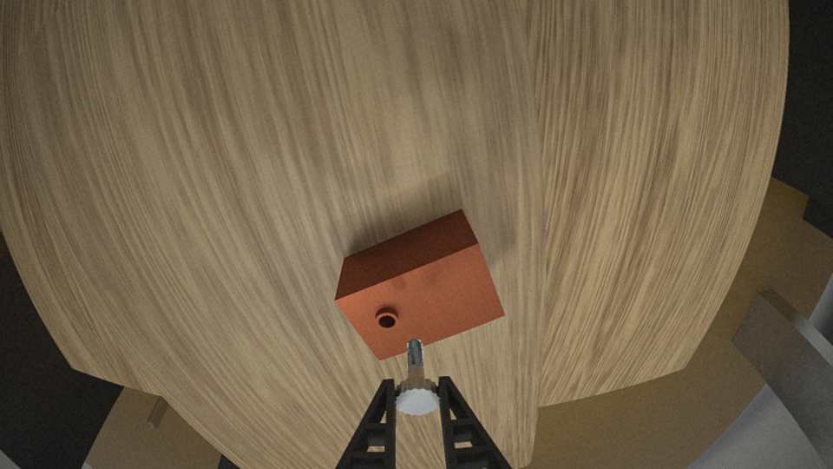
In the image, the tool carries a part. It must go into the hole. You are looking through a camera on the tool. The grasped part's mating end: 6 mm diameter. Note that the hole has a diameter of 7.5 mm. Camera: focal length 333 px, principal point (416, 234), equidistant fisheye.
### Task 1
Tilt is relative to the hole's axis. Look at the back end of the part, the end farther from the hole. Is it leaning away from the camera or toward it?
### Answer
Toward it

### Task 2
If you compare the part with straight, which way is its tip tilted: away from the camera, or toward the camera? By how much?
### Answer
Away from the camera, 4 degrees

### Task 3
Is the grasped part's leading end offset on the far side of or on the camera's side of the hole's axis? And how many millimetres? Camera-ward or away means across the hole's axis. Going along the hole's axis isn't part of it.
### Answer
Camera's side, 4.9 mm

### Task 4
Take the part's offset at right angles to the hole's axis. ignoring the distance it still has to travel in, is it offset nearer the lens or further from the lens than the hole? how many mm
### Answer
nearer the lens, 4.9 mm
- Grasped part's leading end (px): (414, 344)
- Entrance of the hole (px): (386, 321)
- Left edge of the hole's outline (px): (378, 322)
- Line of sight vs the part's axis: 42°
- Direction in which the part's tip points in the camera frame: [-0.04, -0.39, 0.92]
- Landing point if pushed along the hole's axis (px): (411, 312)
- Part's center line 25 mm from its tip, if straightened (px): (419, 396)
